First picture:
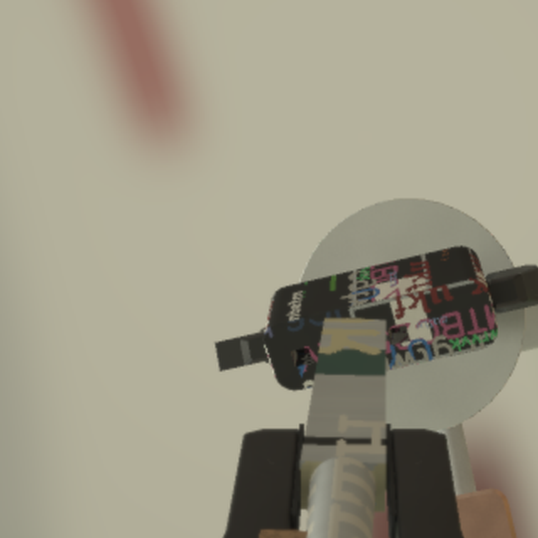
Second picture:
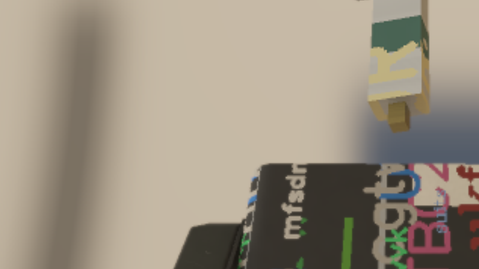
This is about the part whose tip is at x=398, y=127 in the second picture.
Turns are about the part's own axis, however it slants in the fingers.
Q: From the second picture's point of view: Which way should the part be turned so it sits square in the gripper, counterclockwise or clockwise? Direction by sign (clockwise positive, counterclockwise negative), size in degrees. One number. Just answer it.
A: 0.2
